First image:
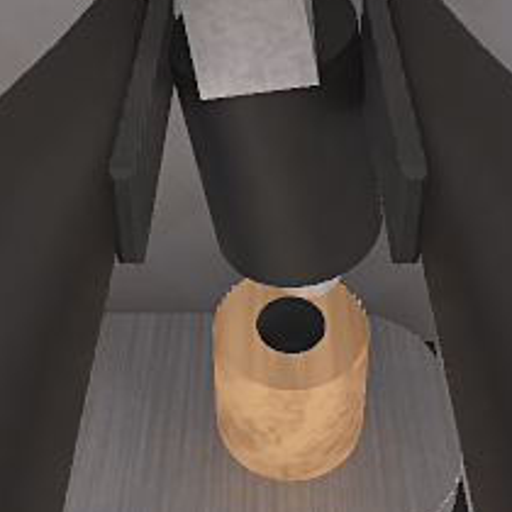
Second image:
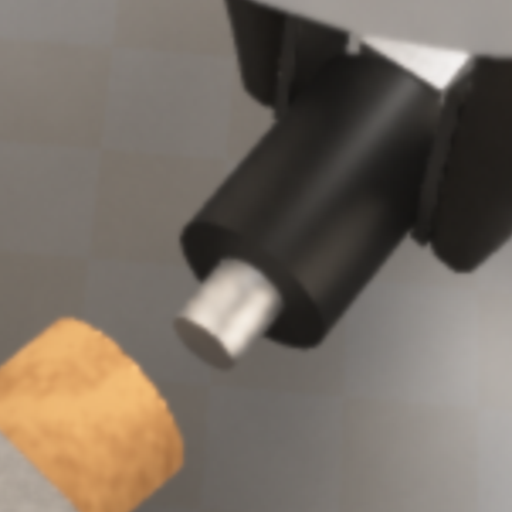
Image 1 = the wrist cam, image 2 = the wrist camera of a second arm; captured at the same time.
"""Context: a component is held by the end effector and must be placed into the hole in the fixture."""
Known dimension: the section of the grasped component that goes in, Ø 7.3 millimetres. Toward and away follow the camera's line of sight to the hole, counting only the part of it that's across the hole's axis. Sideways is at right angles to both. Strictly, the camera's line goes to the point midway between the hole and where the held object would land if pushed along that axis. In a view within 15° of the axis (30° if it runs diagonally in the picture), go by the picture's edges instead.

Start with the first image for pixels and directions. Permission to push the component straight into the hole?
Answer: No. Swing the component's rear end 9 degrees to the right and 3 degrees further from the camera, pivoting on its tip. Shift the component 1.8 mm to the left and 0.6 mm further from the camera. Then push it straight in.
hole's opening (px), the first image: (291, 324)
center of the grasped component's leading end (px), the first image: (308, 271)
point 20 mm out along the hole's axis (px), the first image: (293, 186)
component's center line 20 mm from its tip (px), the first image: (280, 125)
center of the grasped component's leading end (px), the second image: (203, 344)
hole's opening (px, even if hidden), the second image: (120, 393)
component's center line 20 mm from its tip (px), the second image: (326, 195)
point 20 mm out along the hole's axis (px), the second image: (273, 265)
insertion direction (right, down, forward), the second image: [-0.72, 0.58, -0.38]
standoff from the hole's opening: 8.9 mm
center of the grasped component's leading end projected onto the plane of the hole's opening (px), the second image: (133, 402)
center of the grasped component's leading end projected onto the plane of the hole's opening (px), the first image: (307, 328)

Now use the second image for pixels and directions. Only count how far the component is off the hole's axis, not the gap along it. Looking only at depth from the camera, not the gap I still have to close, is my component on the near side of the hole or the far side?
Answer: It's on the near side.

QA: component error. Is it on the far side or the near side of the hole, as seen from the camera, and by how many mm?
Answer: Near side, 1.2 mm

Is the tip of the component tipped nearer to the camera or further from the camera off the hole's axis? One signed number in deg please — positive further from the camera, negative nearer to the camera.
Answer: -1
